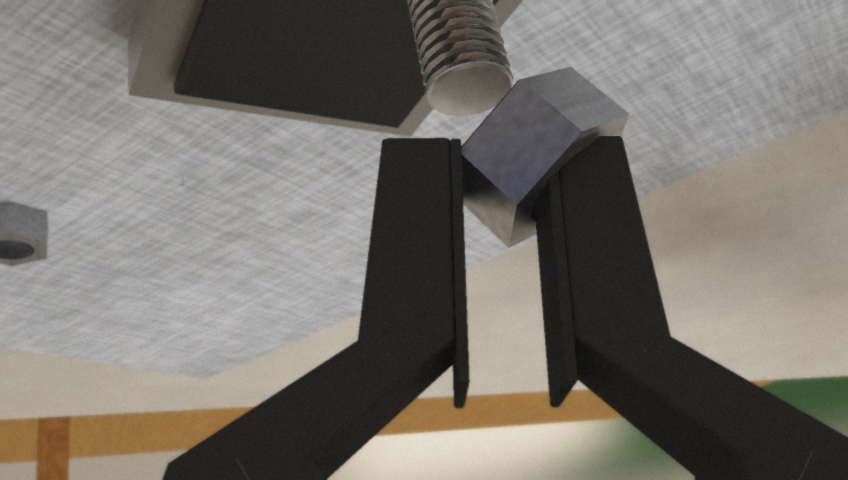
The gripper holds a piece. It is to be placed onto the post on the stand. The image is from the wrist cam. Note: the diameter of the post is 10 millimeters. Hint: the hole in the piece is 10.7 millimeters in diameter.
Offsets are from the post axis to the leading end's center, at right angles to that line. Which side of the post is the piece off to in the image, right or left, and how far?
Right, 3.2 mm
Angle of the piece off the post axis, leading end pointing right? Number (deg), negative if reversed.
-31.7
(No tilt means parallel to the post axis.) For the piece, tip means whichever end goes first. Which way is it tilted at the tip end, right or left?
left
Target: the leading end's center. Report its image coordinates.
(510, 132)
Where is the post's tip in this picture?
(470, 92)
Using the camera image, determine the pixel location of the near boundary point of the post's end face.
(463, 67)
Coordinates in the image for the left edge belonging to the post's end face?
(428, 103)
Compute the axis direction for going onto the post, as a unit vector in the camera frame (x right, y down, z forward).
[-0.16, -0.89, 0.42]
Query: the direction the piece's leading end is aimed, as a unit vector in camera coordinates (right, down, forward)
[-0.66, -0.66, 0.35]
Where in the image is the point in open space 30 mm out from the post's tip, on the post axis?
(529, 351)
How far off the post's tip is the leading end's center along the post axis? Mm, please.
5.8 mm
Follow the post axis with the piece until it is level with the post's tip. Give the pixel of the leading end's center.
(499, 88)
